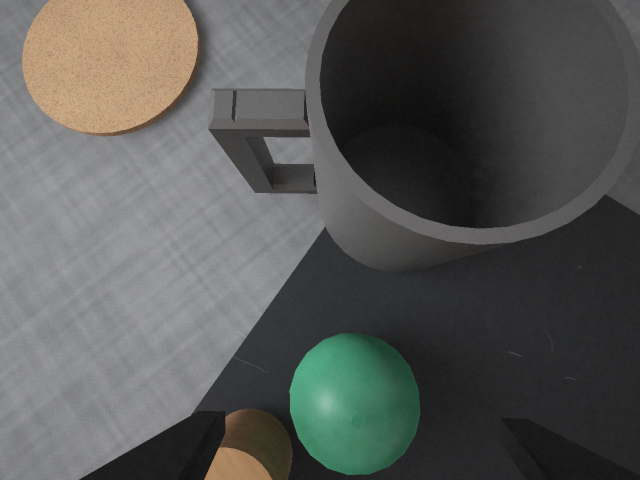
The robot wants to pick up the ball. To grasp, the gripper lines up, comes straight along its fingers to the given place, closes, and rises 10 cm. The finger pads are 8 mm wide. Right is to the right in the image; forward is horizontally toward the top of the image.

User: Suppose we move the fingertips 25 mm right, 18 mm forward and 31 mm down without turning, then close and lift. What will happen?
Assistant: A finger hits the ball on the way in.
